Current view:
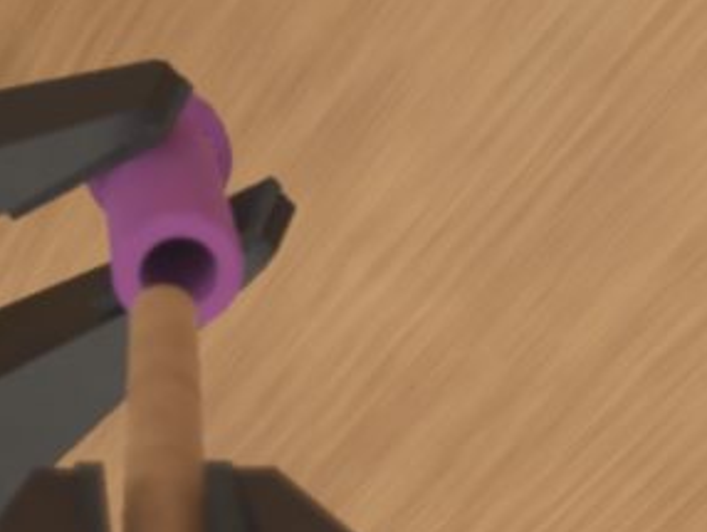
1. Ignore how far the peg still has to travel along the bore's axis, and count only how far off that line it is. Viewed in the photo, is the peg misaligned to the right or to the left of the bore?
Left
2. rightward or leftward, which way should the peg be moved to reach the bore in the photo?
rightward
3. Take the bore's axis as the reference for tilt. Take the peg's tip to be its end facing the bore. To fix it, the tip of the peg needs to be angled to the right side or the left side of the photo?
It needs to be angled to the left side.
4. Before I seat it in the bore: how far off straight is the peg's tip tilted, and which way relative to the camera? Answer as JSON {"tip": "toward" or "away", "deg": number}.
{"tip": "away", "deg": 3}
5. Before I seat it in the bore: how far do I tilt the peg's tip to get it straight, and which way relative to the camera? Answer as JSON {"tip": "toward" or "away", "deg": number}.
{"tip": "toward", "deg": 3}
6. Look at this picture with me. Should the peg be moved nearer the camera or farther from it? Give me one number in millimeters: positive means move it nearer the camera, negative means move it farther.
-0.9 mm
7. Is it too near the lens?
Yes
